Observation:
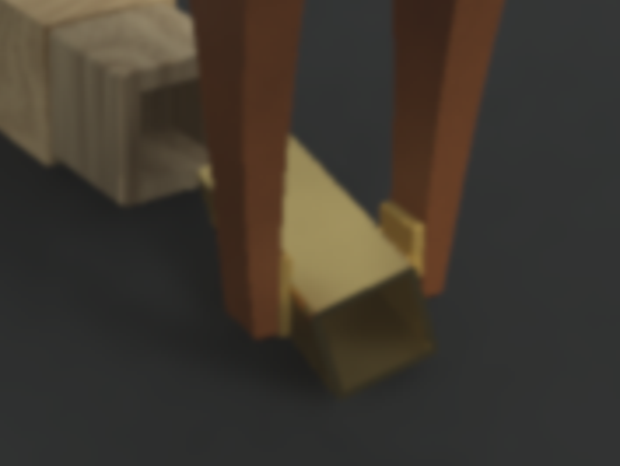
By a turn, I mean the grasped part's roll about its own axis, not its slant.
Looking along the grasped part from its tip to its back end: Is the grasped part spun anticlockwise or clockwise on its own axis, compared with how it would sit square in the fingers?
Clockwise
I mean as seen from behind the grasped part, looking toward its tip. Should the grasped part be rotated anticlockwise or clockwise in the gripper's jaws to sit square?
Clockwise
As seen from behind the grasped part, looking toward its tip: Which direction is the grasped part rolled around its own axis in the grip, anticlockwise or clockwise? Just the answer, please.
Anticlockwise
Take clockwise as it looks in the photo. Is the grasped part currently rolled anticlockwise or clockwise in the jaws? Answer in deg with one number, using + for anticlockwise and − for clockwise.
18
